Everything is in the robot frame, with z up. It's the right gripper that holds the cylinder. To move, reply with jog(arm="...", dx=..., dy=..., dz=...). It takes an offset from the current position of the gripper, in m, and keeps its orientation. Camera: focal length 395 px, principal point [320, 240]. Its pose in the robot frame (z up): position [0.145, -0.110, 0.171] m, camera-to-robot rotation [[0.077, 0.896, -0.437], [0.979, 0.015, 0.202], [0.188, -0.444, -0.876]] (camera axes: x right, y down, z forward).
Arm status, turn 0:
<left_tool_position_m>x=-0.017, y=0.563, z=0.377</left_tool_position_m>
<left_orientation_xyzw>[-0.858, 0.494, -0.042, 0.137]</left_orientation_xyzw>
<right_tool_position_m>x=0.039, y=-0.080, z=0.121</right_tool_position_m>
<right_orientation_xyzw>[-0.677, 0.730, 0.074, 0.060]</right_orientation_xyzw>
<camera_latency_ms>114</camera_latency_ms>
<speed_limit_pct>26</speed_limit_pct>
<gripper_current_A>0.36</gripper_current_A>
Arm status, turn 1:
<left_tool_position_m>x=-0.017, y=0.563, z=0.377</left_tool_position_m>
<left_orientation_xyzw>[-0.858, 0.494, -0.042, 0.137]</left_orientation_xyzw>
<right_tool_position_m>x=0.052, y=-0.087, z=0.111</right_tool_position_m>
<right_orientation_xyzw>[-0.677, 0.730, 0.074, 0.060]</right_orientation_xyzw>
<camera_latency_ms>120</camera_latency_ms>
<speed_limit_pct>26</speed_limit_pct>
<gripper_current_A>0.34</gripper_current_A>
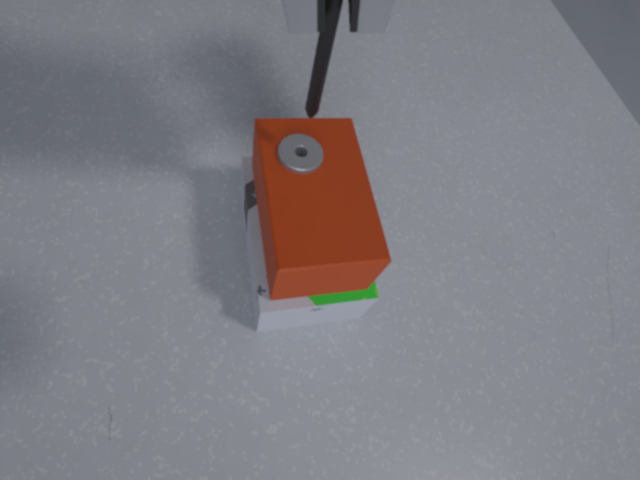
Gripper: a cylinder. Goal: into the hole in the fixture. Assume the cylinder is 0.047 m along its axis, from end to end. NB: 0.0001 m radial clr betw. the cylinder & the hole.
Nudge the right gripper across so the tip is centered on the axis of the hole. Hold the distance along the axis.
jog(arm="right", dx=0.000, dy=0.000, dz=0.000)
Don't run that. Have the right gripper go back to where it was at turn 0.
jog(arm="right", dx=-0.013, dy=0.007, dz=0.010)
